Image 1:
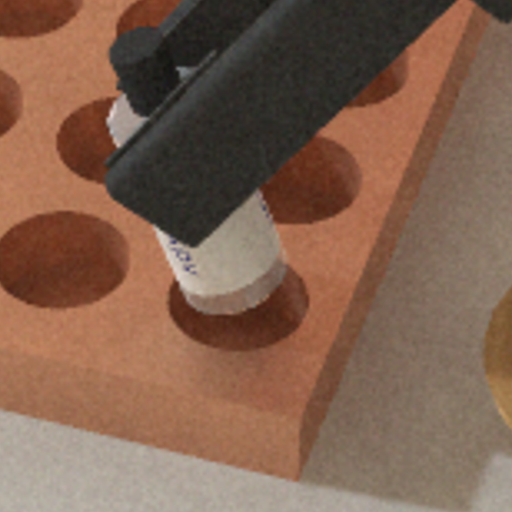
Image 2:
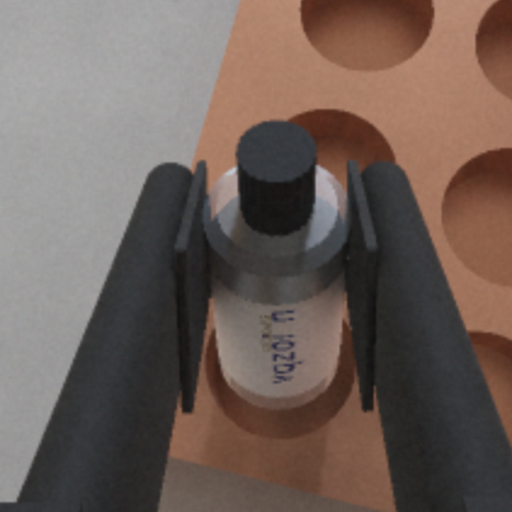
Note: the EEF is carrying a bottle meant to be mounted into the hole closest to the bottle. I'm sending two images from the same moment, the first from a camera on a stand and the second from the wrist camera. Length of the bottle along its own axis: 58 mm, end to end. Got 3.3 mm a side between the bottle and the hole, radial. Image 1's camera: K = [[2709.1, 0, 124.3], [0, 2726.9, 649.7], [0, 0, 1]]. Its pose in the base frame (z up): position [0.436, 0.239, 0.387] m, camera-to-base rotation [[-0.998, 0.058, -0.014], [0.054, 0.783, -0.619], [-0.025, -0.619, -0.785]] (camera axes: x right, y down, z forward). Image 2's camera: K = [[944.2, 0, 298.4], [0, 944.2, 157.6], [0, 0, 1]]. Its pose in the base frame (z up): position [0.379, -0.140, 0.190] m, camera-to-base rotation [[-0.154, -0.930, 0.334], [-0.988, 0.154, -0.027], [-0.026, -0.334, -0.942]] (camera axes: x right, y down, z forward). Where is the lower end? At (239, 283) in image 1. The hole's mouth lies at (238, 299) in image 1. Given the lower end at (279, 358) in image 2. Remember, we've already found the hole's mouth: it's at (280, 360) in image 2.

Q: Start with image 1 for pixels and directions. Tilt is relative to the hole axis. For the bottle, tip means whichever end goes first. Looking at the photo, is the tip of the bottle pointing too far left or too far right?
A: It's pointing too far right.

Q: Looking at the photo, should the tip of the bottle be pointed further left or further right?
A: It should be pointed further left.

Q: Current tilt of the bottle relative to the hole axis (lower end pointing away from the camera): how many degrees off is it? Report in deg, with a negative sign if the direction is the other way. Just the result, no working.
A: -3

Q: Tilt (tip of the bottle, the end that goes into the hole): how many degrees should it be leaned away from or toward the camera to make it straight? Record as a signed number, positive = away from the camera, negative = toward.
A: 3°
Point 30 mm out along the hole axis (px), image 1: (239, 181)
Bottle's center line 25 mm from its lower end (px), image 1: (196, 184)
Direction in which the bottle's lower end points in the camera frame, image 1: [0.35, 0.63, 0.69]
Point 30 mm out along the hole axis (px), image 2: (272, 334)
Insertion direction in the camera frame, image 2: [0.03, 0.33, 0.94]
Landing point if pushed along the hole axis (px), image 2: (280, 361)
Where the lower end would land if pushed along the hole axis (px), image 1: (239, 300)

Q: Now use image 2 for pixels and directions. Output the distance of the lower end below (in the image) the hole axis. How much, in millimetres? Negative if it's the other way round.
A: 0

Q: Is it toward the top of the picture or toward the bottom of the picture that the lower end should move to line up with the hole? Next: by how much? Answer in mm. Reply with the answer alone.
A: 0 mm
